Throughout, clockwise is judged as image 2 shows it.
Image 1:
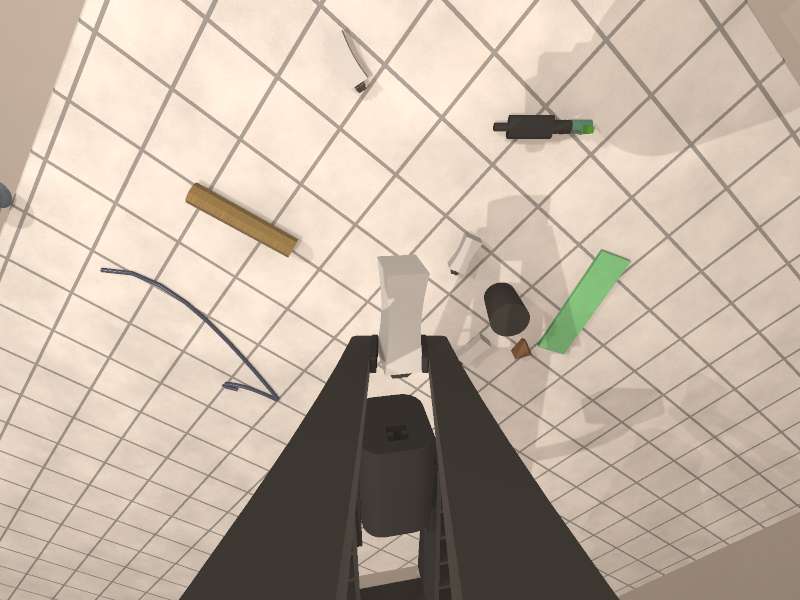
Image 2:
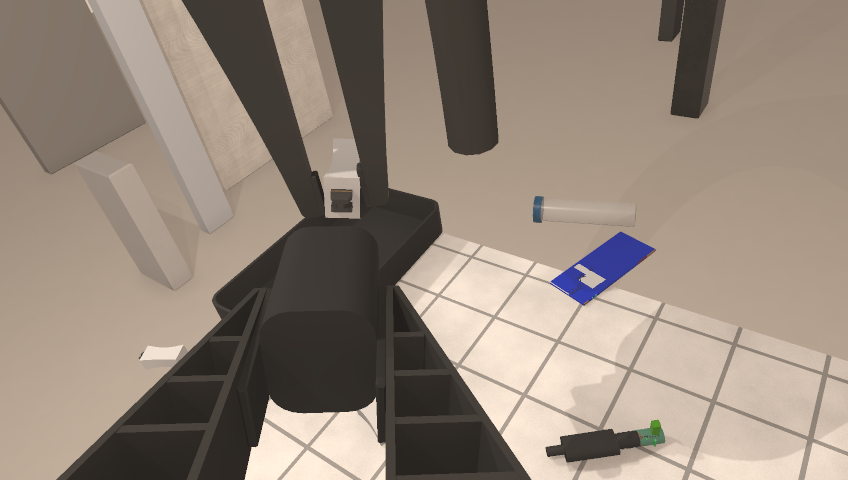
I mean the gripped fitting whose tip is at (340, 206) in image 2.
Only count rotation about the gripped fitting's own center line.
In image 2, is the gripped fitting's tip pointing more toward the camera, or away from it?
toward

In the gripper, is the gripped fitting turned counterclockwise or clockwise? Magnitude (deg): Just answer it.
12.4° clockwise
